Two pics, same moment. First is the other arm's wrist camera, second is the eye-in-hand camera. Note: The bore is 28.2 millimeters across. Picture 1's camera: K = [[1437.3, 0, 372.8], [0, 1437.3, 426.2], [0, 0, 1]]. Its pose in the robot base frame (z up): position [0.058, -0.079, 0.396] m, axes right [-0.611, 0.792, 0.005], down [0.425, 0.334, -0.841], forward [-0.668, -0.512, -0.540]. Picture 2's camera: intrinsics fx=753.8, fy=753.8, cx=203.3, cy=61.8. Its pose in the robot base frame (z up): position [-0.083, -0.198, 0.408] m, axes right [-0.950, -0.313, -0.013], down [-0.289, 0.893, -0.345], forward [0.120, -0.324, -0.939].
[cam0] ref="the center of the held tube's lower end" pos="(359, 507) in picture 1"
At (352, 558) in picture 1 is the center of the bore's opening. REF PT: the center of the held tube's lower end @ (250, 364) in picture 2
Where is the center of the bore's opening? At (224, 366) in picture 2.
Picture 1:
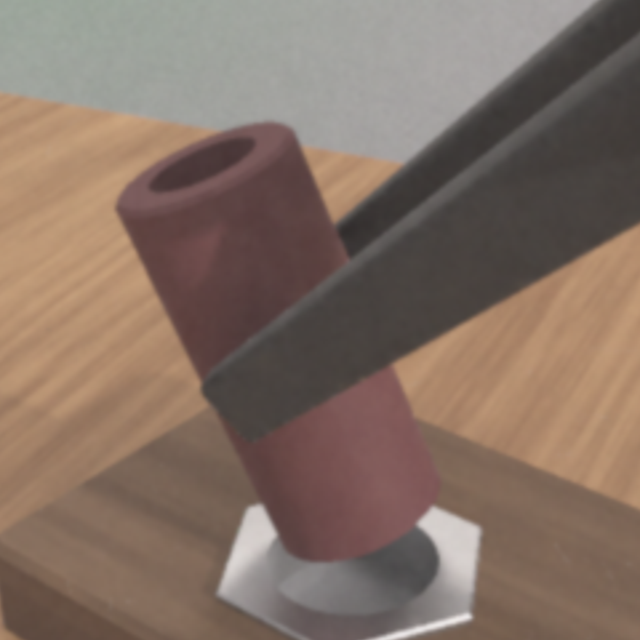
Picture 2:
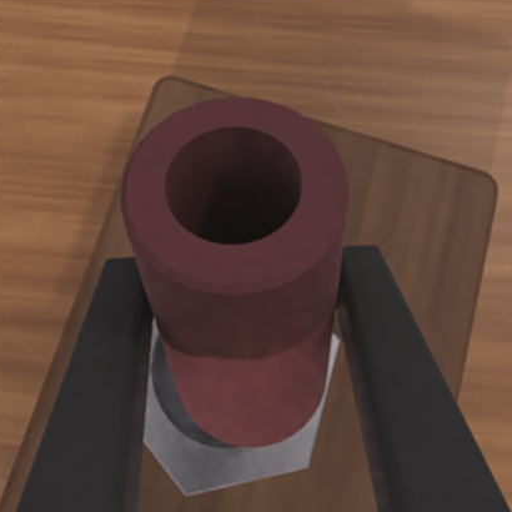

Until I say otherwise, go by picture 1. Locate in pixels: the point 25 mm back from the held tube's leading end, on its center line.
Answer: (300, 379)

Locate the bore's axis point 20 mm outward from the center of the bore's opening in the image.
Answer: (352, 456)

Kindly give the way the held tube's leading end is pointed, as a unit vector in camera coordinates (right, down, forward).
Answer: [0.36, 0.81, 0.46]

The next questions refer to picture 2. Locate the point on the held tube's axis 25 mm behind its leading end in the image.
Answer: (244, 308)

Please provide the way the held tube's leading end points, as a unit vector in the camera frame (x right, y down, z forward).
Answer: [0.08, 0.66, 0.75]

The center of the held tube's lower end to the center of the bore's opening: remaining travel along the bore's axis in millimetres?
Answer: 6.9 mm

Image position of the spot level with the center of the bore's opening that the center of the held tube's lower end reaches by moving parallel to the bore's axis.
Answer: (248, 363)

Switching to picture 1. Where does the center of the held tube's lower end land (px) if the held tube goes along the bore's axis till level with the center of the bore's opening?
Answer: (359, 541)

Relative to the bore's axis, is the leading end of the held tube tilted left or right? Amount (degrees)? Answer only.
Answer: 21.2° right

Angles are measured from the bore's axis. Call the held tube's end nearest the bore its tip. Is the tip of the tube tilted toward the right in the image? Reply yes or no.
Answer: yes

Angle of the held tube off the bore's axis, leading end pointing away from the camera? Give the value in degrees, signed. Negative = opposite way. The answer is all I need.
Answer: -3.7

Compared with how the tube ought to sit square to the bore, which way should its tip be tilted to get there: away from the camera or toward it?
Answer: Away from the camera

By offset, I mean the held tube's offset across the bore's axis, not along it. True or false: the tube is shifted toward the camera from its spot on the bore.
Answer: False
